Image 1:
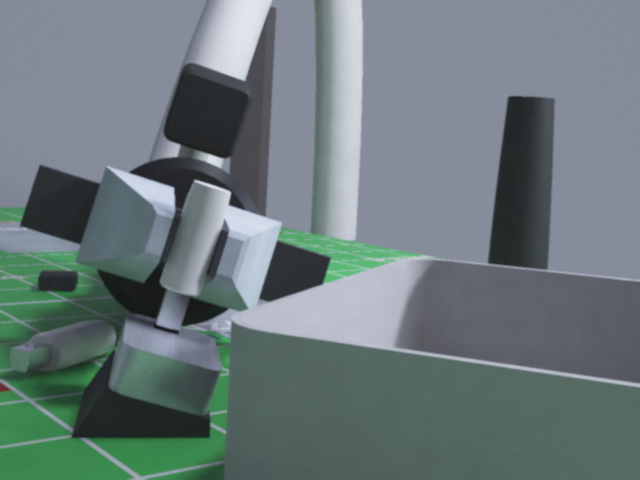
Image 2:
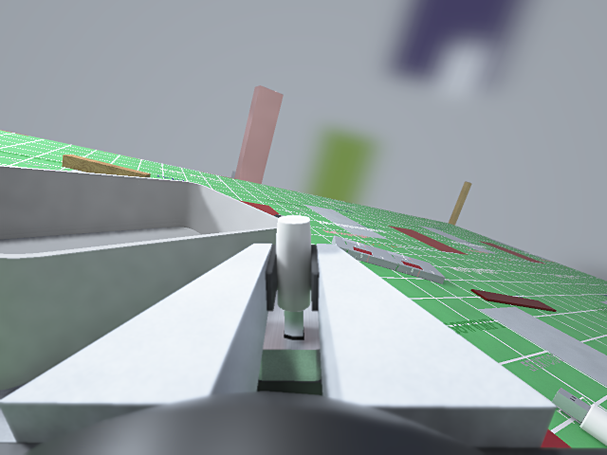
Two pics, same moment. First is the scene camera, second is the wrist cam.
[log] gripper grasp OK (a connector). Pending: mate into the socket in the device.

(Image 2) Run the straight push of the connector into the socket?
Yes. It's lined up and straight, so slide it straight in.
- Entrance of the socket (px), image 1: (166, 328)
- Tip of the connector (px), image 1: (167, 325)
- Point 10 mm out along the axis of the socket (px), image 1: (176, 298)
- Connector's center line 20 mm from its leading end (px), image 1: (187, 264)
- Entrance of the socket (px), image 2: (294, 332)
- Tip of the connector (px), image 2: (294, 330)
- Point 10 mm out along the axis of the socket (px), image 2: (293, 310)
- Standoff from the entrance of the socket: 1.1 mm
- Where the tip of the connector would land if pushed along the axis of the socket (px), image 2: (294, 332)
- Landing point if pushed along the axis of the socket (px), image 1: (166, 329)
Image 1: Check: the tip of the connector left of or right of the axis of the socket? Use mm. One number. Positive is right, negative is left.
0.0
